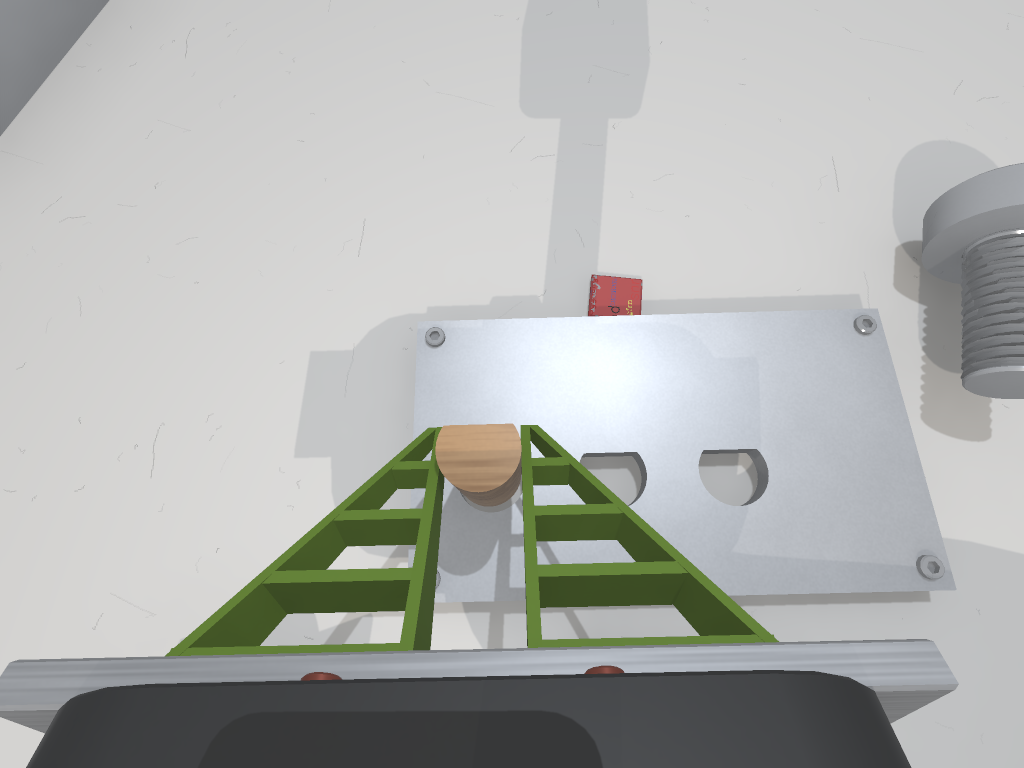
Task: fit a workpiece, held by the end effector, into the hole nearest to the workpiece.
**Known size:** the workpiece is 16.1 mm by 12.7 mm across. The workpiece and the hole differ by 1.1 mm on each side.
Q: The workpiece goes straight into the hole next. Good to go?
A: Yes. It's lined up and straight, so guide it straight in.
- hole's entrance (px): (491, 477)
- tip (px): (489, 473)
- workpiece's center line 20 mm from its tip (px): (483, 460)
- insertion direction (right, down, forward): [0.02, 0.31, 0.95]
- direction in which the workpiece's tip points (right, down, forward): [0.02, 0.31, 0.95]
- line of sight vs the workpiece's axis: 9°
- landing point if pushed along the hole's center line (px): (491, 477)
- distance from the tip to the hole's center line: 0 mm
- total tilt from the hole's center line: 0°
